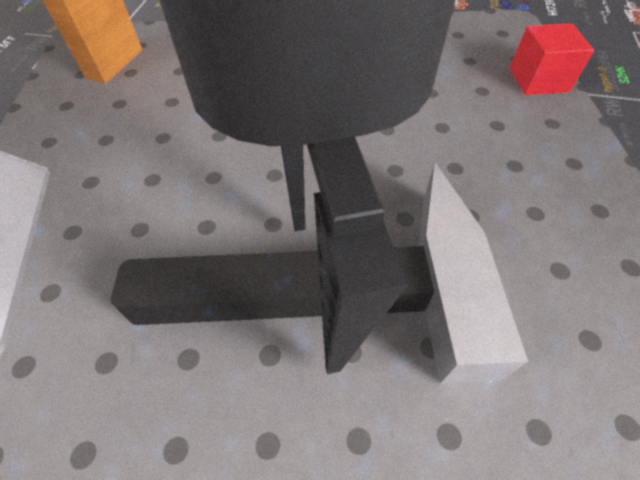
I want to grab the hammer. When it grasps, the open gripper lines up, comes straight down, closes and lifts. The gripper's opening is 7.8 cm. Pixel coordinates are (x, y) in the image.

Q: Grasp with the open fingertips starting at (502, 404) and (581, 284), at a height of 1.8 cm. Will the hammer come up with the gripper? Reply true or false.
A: false
